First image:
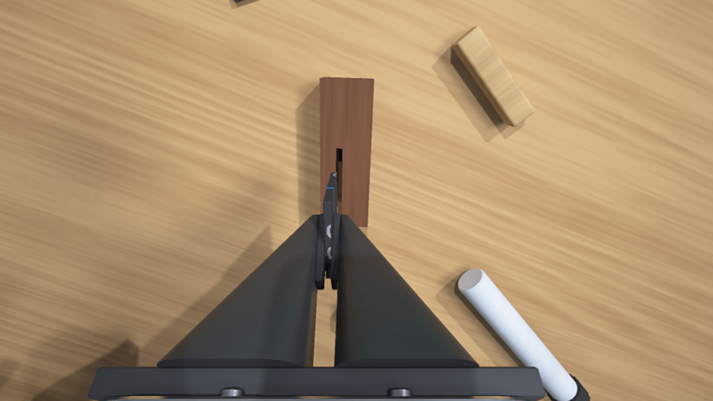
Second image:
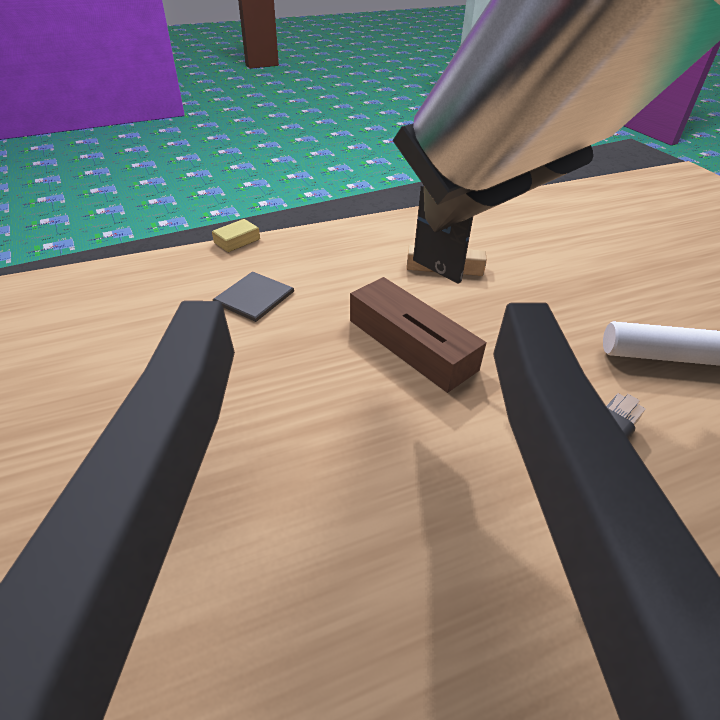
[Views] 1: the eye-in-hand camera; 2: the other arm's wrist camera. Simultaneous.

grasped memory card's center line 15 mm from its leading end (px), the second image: (441, 237)
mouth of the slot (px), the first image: (338, 176)
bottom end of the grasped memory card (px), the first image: (334, 204)
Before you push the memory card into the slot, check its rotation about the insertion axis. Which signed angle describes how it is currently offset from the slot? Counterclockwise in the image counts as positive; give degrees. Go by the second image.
+2°
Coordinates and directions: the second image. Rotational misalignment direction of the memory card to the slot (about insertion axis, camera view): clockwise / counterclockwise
counterclockwise
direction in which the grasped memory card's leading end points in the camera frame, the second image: [-0.03, 0.76, 0.65]
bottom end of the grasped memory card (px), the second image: (436, 271)
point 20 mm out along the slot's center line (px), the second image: (429, 290)
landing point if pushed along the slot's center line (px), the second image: (428, 328)
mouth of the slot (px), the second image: (423, 327)
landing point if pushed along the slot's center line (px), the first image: (340, 179)
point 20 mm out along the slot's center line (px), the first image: (334, 190)
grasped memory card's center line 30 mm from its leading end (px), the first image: (328, 239)
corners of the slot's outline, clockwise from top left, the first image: (335, 148), (342, 148), (341, 202), (335, 202)
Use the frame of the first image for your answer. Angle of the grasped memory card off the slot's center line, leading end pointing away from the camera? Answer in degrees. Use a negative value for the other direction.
2
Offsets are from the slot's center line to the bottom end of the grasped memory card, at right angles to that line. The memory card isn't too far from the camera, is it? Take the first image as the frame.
Yes, it is.
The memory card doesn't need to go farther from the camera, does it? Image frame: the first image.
No, it doesn't.
